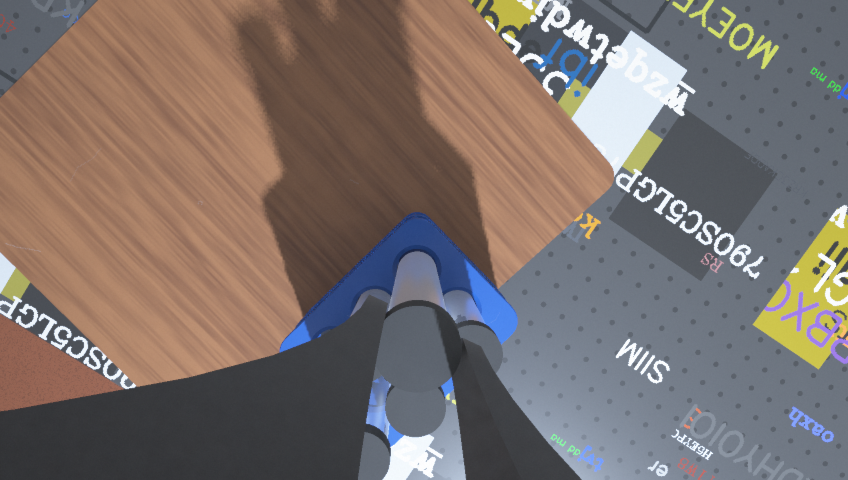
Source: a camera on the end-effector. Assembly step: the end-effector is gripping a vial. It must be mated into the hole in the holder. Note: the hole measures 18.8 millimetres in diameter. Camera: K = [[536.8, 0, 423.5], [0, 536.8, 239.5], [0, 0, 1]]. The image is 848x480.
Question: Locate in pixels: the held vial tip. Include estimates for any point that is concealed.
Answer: (417,270)

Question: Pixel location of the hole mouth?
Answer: (416,269)

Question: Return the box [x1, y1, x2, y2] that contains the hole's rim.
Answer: [396, 249, 437, 289]

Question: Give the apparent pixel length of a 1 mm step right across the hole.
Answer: 2.2

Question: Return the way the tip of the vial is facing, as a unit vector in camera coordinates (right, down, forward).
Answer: [-0.01, -0.10, 0.99]

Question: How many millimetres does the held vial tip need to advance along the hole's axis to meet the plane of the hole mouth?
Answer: Unclear when looking along the axis: roughly 0 to 13 mm. A side view would settle it.

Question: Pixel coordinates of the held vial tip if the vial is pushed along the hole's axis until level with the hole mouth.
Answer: (417,269)

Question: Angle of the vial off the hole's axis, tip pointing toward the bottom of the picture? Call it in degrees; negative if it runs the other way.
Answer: 0

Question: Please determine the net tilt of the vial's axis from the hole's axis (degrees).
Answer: 0°
